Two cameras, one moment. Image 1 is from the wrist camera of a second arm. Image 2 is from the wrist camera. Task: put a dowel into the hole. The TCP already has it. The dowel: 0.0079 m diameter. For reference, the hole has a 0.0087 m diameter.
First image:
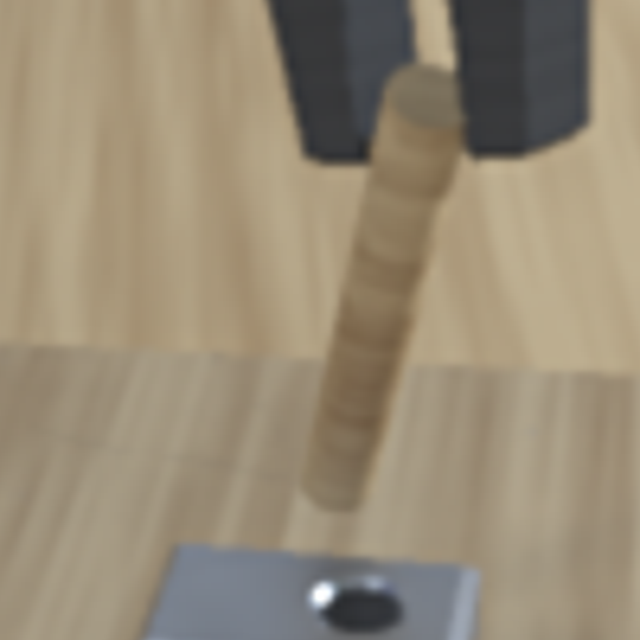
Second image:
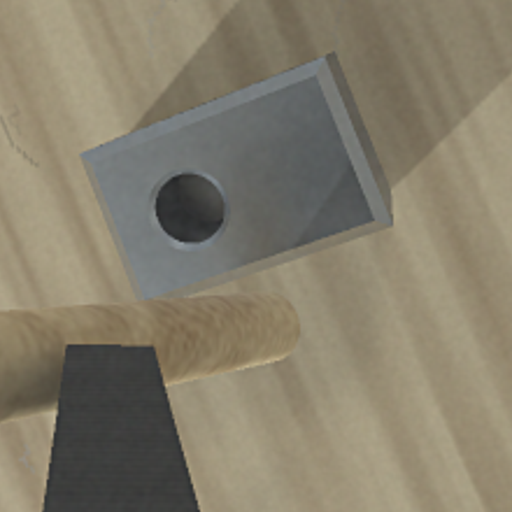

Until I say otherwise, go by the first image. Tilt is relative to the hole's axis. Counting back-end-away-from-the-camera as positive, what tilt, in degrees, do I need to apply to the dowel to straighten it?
20 degrees
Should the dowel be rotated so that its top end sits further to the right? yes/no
no
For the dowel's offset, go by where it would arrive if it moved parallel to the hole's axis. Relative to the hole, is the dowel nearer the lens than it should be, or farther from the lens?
Farther
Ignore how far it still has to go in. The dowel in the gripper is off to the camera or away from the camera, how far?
Away from the camera, 15.8 mm.
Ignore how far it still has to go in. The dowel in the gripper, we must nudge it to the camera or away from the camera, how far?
To the camera, 15.8 mm.
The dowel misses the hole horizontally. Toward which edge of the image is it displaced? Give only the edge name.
left
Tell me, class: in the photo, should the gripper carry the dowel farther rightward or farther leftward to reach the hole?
It should carry it farther rightward.
